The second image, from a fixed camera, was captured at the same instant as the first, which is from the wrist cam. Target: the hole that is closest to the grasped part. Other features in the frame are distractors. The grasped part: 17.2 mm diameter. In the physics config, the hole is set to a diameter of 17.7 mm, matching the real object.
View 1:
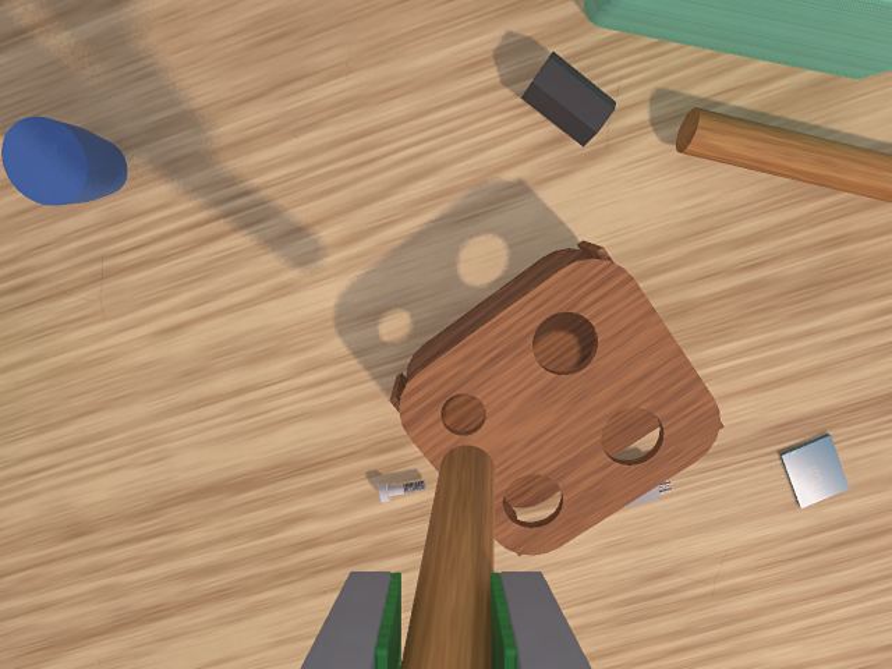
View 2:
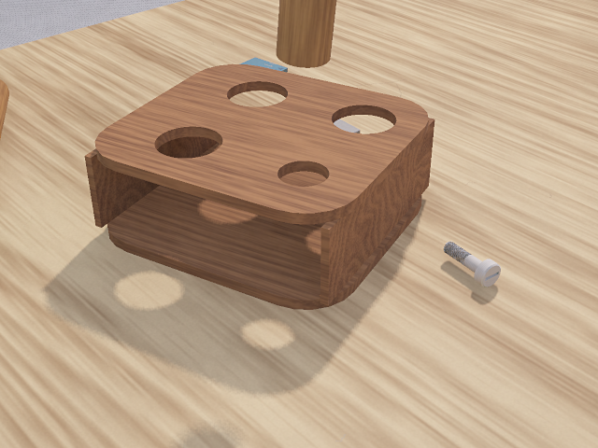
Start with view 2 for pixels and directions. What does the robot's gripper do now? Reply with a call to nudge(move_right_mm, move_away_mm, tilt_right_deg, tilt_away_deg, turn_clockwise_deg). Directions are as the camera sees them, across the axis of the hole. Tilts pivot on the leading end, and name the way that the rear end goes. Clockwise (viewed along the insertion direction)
nudge(0.0, 0.1, -5, 4, 0)

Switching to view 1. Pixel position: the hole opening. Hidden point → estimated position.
(463, 414)

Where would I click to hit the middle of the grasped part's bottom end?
(467, 469)

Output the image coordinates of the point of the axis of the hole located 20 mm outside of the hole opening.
(465, 437)

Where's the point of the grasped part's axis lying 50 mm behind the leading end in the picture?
(454, 591)

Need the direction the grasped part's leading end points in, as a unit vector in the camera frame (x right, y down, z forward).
[0.10, -0.30, 0.95]

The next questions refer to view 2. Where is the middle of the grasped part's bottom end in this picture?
(303, 55)

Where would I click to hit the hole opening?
(303, 173)

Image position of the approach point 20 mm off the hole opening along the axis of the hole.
(303, 120)

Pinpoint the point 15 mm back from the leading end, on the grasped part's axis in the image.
(307, 10)

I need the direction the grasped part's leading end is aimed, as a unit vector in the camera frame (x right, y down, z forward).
[-0.08, 0.80, 0.59]

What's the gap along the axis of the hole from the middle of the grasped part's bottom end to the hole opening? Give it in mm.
42.7 mm

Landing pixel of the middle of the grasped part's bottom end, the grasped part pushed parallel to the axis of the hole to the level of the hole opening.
(303, 173)

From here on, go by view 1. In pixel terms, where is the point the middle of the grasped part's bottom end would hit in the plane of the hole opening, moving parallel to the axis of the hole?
(463, 414)
